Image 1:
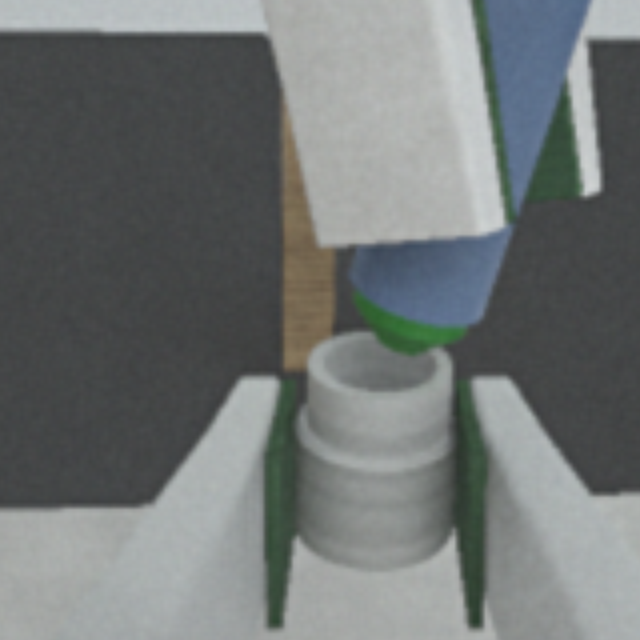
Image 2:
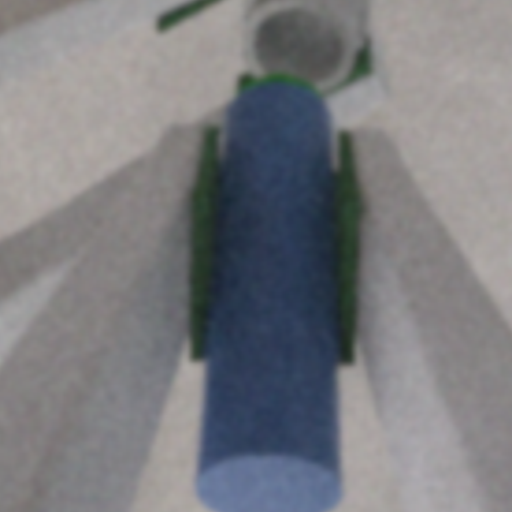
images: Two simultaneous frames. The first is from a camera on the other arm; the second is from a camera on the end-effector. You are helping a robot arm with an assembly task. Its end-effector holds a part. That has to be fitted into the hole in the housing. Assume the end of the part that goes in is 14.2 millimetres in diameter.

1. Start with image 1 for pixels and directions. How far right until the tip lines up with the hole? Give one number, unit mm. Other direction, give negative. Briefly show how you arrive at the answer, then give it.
Tip at (400, 341), hole at (380, 363)
Gap along the axis ≈ 5.2 mm
Pushed straight in, it lands at (398, 379)
Its miss has a component of 18.6 px right
Scale that way ≈ 8.05 px/mm
Offset = 18.6 / 8.05 = 2.3 mm
=> -2.3
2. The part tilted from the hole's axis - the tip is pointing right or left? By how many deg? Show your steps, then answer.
Tip at (400, 341)
30 mm back along its center line: (474, 113)
If it were straight, that would be at (412, 103)
The difference has a component of 62.6 px right
At about 8.87 px/mm, that's 62.6 / 8.87 = 7.1 mm
Its back end leans asin(7.1 / 30) = 14° that way, so its tip points left
=> left, 14 deg
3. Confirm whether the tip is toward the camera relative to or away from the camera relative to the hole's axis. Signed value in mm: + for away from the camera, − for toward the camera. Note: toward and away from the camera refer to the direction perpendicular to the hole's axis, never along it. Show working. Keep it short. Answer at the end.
Image 1: tip at (400, 341), hole at (380, 363)
Image 2: tip at (279, 86), hole at (297, 48)
Let g be the gap along the axis, d the offset away from image 1's camera, and s the offset to the right in image 1
s ≈ 2.3 mm
In image 1 it looks 2.7 mm out along the axis: 0.88 g + 0.47 d = 2.7
In image 2 it looks 6.4 mm out along the axis: 0.55 g - 0.54 d + 0.64 s = 6.4
Solving: g = 5.1 mm, d = -3.9 mm
=> -3.9
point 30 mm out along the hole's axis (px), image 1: (391, 135)
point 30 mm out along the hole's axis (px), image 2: (269, 170)
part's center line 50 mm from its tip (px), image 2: (271, 394)
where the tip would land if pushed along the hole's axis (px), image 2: (283, 67)
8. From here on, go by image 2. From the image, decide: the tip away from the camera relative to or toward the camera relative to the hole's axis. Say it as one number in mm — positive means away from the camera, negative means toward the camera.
4.3
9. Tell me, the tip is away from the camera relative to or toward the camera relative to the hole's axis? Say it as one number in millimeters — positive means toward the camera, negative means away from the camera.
-4.3
